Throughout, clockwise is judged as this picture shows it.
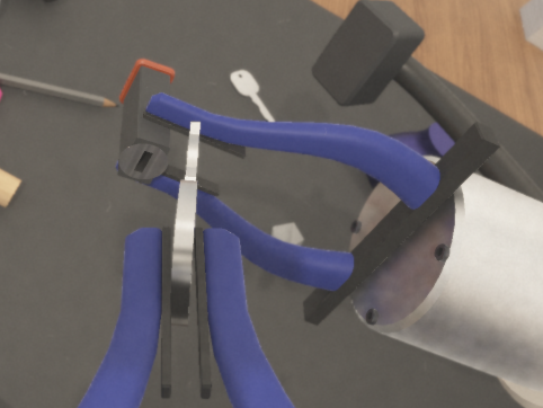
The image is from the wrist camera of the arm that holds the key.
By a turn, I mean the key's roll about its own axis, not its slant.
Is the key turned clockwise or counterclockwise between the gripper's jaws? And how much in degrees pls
0°
